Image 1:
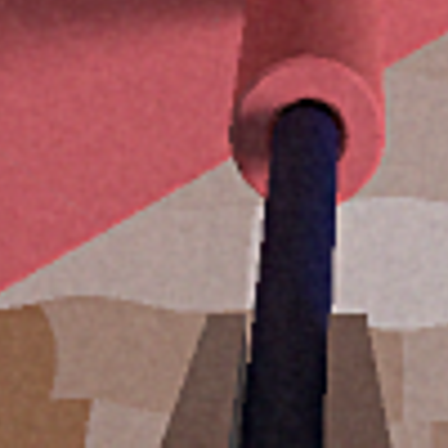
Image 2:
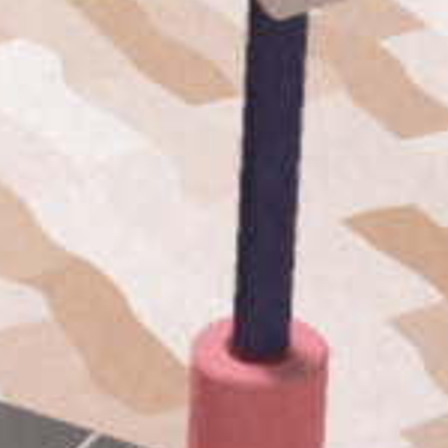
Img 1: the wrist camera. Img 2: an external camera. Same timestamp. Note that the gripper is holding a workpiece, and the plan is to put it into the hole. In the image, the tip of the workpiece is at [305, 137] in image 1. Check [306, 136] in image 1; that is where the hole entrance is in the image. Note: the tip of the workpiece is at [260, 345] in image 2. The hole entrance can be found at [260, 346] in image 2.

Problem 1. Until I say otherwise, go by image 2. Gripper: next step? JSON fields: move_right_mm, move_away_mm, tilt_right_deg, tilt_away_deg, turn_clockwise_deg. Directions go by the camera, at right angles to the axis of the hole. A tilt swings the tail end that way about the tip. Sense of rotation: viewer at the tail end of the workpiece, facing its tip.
{"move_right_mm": -0.1, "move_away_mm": 0.0, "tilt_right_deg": 0, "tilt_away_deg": 0, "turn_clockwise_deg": 0}
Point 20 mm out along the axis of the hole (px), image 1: [299, 265]
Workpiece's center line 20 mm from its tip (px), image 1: [296, 267]
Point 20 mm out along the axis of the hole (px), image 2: [269, 129]
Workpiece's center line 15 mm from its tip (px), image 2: [269, 184]
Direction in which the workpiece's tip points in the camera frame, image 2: [-0.07, 0.91, 0.41]
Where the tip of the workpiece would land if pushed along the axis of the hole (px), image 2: [260, 346]
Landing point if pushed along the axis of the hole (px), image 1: [305, 136]
